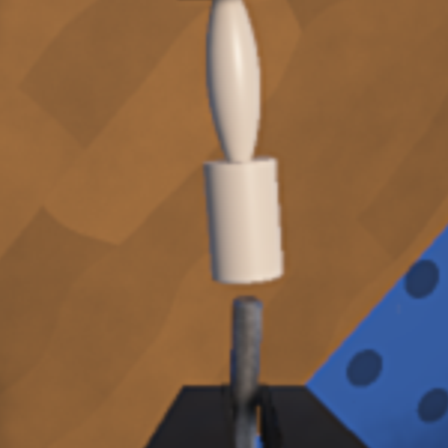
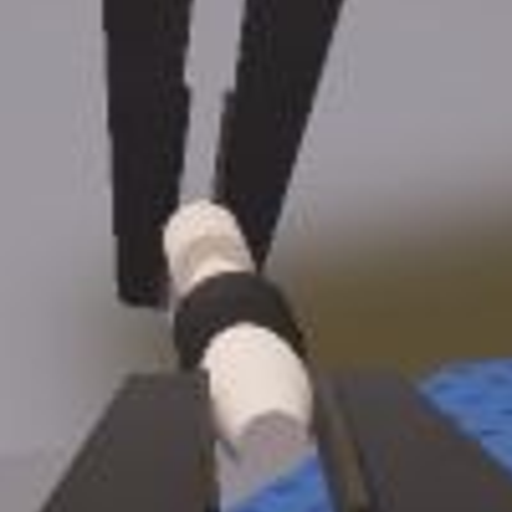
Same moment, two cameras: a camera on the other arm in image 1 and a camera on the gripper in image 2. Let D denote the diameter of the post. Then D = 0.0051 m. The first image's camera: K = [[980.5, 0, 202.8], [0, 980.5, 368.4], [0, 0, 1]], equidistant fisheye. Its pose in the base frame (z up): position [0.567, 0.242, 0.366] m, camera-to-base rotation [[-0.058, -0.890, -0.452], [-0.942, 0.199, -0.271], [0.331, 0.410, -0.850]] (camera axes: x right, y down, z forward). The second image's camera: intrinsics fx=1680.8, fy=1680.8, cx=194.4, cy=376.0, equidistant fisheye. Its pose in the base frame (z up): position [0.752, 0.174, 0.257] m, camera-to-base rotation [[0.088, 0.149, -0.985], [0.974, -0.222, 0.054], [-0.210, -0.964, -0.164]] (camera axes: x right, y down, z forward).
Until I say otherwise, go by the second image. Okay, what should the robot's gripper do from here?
Tilt the held object's back end 5° left and 8° up in the image, pivoting on its leading end. Shift the held object 2.8 mm left and 14.4 mm down in the image. Then guide it straight on.
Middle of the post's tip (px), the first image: (247, 299)
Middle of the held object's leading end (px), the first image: (247, 276)
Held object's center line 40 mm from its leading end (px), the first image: (227, 11)
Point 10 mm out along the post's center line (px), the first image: (249, 242)
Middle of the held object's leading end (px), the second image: (201, 238)
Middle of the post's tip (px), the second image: (182, 328)
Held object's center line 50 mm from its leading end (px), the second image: (239, 347)
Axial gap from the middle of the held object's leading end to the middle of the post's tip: 8.9 mm
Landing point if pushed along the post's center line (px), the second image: (201, 232)
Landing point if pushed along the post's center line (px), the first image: (245, 331)
